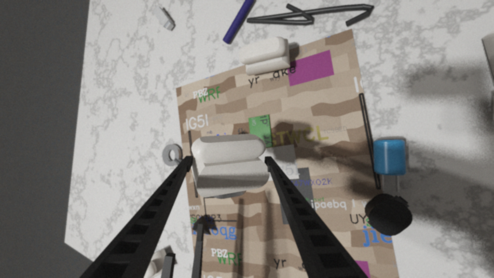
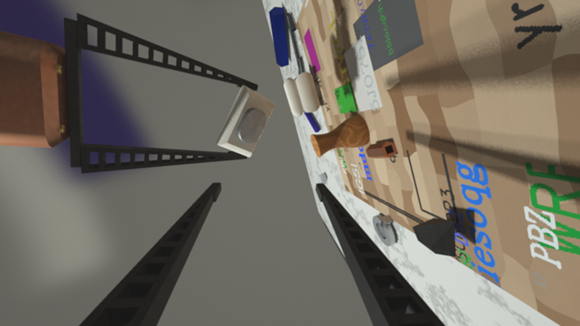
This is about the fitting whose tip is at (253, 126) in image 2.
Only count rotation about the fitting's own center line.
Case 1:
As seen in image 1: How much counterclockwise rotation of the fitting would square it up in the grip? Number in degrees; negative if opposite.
-17
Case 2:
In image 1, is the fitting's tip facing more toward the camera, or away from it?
Away
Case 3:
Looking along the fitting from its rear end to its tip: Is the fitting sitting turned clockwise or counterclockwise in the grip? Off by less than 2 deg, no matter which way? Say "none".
Counterclockwise
